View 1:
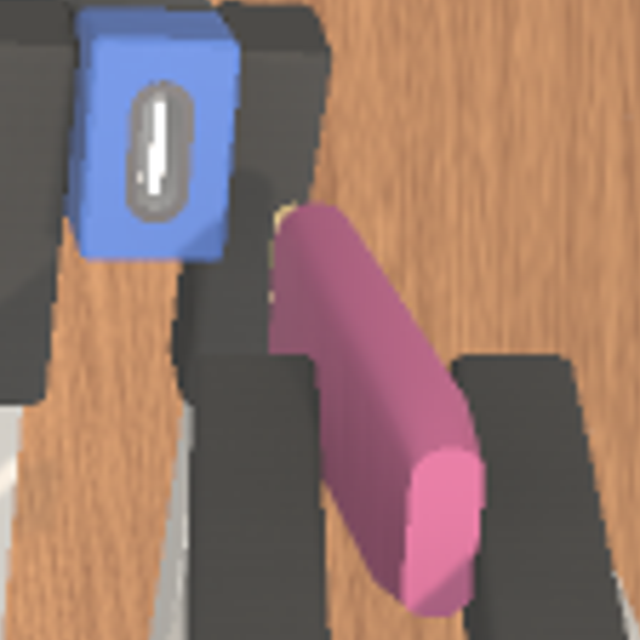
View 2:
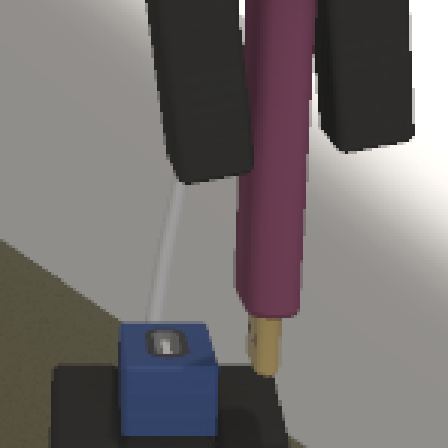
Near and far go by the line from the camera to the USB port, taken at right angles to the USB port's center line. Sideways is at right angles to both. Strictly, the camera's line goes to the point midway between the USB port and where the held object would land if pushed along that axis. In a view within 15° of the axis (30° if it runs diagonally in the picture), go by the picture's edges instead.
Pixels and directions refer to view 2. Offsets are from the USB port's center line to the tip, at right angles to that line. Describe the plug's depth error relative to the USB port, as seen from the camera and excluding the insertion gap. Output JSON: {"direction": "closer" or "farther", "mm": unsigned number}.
{"direction": "closer", "mm": 6.5}

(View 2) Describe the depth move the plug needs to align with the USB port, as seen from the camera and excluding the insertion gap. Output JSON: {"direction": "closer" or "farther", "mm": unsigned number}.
{"direction": "farther", "mm": 6.5}

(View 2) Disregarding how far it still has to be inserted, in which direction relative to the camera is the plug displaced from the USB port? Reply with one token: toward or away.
toward

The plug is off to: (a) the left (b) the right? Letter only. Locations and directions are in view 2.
b

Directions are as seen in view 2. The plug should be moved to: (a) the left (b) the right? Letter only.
a

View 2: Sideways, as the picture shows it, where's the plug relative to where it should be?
Too far right
